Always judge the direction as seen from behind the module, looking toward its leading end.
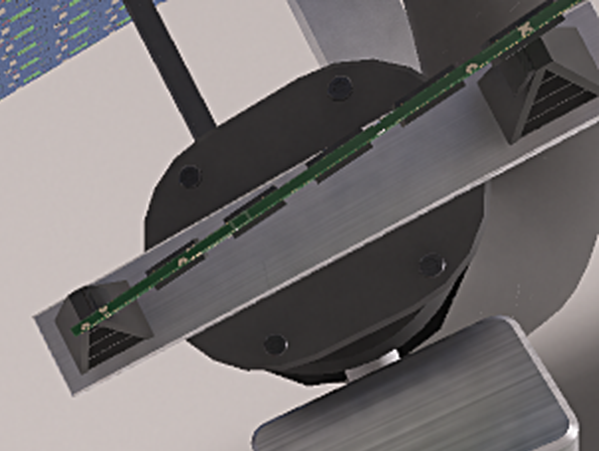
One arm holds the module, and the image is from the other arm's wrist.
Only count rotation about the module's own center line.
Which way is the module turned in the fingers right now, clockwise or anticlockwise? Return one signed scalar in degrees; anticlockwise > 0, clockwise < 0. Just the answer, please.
-5
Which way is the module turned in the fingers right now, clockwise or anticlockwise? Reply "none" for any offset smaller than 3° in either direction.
Clockwise
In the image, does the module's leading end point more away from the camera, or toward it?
Toward
